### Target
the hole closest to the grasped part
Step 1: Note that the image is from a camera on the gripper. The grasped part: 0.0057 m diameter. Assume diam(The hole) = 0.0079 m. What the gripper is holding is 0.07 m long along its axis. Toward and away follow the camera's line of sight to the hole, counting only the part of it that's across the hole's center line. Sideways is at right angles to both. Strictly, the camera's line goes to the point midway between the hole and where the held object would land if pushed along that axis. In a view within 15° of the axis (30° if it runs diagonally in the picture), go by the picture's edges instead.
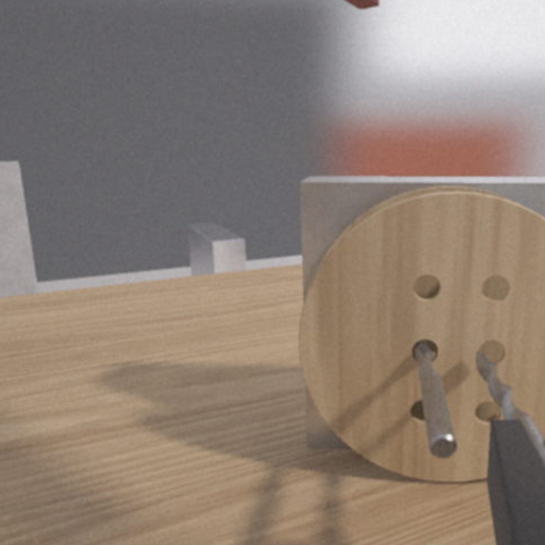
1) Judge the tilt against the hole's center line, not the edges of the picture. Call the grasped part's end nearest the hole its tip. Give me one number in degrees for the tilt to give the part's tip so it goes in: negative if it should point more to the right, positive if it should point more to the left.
-3°
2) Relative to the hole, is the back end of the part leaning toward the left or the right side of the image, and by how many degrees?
Toward the right side, 3 degrees
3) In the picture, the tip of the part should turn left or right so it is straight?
right
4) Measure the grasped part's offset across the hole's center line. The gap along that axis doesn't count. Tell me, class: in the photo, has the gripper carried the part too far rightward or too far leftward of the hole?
It has carried it too far leftward.
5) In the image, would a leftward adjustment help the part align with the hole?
No
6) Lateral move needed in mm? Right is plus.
3 mm
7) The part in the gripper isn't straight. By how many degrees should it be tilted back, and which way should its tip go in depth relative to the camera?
2°, tip away from the camera
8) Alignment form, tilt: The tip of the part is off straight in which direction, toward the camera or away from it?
The tip is off straight by 2° toward the camera.
